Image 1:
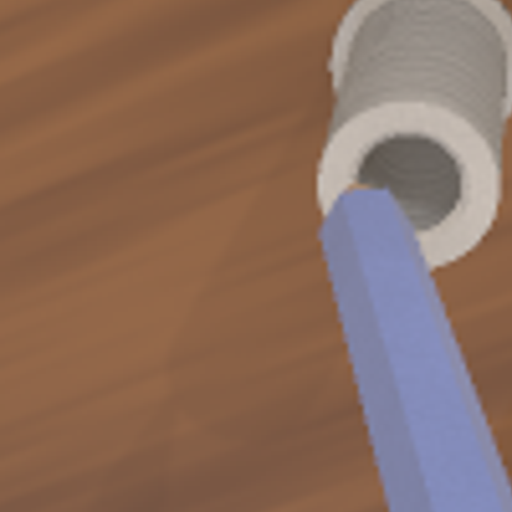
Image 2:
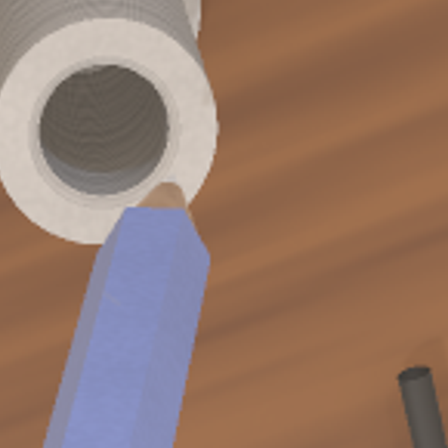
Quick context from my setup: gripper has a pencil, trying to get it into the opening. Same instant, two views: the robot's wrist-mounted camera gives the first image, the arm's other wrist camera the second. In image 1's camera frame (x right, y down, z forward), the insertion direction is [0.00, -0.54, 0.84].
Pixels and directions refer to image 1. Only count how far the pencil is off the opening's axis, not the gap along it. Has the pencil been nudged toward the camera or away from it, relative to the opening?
Toward it
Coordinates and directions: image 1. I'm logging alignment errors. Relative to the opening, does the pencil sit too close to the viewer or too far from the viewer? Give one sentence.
It sits too close to the viewer.
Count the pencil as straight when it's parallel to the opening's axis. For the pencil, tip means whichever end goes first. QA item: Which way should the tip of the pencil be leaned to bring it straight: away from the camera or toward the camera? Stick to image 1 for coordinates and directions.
The tip should be leaned 7° toward the camera.
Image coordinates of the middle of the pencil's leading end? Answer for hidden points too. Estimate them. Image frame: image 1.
(352, 185)
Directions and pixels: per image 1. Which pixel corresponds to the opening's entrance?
(408, 187)
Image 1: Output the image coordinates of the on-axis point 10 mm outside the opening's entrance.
(402, 222)
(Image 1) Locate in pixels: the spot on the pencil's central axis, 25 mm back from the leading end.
(374, 257)
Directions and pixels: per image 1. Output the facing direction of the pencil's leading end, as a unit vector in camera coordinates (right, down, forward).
[-0.16, -0.46, 0.87]
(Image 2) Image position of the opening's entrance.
(104, 133)
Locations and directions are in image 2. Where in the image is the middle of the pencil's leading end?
(172, 179)
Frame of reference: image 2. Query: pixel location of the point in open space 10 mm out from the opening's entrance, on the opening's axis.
(111, 169)
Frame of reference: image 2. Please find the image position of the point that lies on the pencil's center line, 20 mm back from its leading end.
(148, 278)
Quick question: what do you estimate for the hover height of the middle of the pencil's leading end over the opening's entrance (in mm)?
5
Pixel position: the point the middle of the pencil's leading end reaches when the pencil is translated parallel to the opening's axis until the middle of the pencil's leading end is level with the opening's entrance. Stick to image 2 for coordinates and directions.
(167, 160)
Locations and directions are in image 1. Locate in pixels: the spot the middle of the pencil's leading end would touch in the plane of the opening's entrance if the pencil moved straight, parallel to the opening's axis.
(355, 167)
